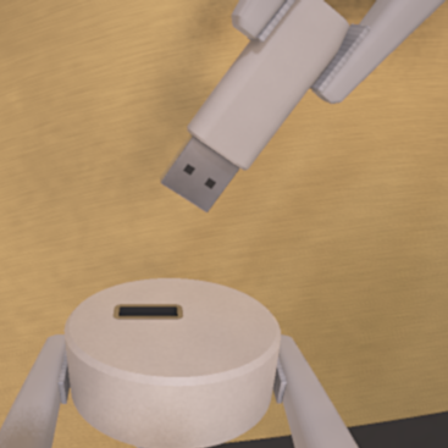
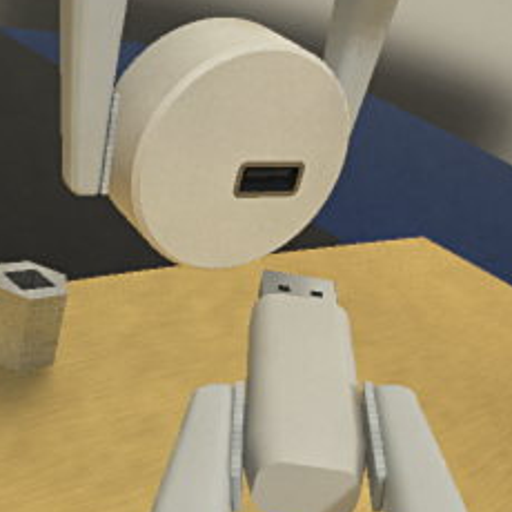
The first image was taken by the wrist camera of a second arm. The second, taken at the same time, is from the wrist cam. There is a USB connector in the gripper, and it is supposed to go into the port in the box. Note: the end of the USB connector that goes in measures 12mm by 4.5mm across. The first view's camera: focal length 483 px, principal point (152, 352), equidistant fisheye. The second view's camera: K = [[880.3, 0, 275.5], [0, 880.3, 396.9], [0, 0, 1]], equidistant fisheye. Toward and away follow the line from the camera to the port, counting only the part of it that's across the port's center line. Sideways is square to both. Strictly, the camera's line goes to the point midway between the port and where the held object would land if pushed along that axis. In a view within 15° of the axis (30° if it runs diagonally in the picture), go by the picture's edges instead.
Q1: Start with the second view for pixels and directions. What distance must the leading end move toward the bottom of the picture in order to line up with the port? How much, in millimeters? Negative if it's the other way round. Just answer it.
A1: -10.9
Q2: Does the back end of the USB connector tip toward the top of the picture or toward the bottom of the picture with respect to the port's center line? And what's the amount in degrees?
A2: down, 18°
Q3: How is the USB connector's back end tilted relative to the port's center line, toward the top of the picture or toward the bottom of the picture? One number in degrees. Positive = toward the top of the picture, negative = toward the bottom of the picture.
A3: -18
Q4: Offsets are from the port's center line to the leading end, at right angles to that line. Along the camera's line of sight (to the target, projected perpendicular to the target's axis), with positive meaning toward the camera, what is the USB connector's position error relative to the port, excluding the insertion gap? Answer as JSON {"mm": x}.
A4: {"mm": 1.3}
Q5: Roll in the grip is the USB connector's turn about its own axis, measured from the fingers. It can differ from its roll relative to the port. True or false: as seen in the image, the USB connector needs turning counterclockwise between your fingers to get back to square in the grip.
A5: True
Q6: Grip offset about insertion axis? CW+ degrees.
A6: +11°
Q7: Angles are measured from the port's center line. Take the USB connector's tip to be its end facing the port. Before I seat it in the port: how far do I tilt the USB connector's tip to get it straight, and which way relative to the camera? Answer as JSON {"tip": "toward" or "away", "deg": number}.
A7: {"tip": "toward", "deg": 28}
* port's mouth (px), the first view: (148, 311)
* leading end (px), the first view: (183, 195)
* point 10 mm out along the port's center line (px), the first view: (148, 268)
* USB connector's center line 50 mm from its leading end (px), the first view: (320, 10)
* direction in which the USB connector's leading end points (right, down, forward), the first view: [-0.55, 0.71, 0.44]
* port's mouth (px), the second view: (269, 179)
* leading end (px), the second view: (296, 286)
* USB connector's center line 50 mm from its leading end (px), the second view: (306, 489)
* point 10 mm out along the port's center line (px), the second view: (299, 203)
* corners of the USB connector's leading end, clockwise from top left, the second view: (263, 268), (335, 280), (328, 304), (258, 292)
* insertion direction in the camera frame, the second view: [-0.53, -0.60, 0.60]
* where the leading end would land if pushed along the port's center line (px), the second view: (226, 220)
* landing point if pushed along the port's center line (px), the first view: (180, 295)
